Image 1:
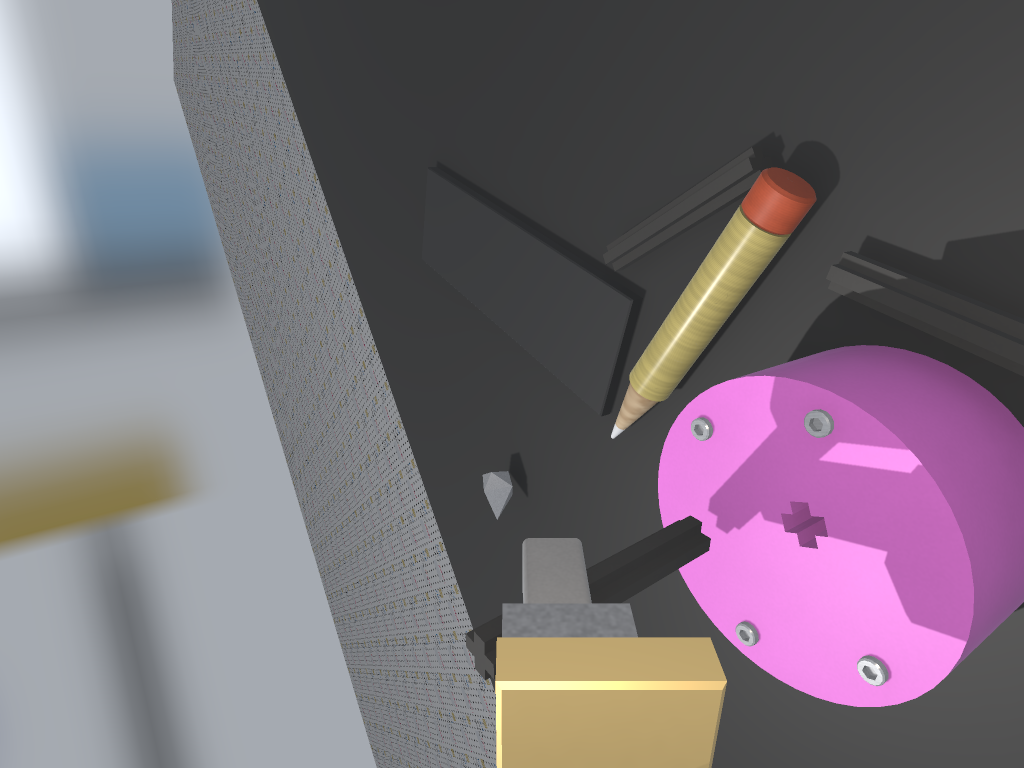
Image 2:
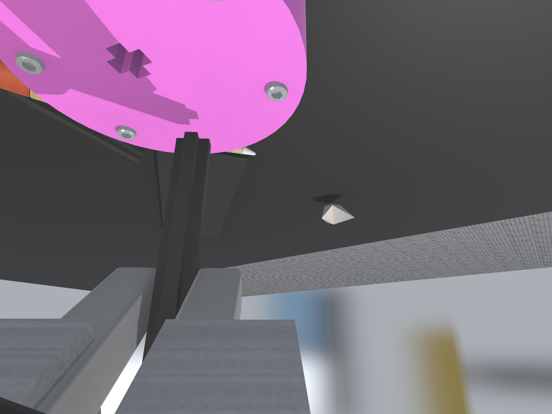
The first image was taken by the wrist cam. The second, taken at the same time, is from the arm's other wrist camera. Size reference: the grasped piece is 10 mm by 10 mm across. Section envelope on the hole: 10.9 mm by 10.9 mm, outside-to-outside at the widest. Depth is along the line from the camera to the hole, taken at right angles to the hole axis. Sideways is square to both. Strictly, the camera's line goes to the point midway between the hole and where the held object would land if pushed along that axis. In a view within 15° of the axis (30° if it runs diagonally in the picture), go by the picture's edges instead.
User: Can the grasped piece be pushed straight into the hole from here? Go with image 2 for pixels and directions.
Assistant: Not yet. Tilt the grasped piece's rear end 3 degrees away from the viewer, pivoting on its tip. Turn it 25 degrees anticlockwise, as seen from its rear end. Move the grasped piece 20 mm to the left and 17 mm toward the viewer. Then slide it straight in.

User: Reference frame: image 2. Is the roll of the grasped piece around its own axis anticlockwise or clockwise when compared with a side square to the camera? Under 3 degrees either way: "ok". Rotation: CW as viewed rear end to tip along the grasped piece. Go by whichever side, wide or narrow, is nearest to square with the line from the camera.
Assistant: anticlockwise
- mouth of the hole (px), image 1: [803, 524]
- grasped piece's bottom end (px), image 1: [694, 534]
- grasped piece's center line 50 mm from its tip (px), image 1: [544, 619]
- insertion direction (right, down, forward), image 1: [0.83, -0.20, 0.52]
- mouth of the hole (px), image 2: [129, 61]
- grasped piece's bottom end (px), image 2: [194, 141]
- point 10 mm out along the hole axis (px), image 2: [121, 92]
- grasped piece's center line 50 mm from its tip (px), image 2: [173, 307]
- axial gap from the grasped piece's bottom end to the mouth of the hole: 8 mm
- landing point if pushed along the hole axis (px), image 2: [197, 119]
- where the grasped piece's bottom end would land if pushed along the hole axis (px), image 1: [715, 524]
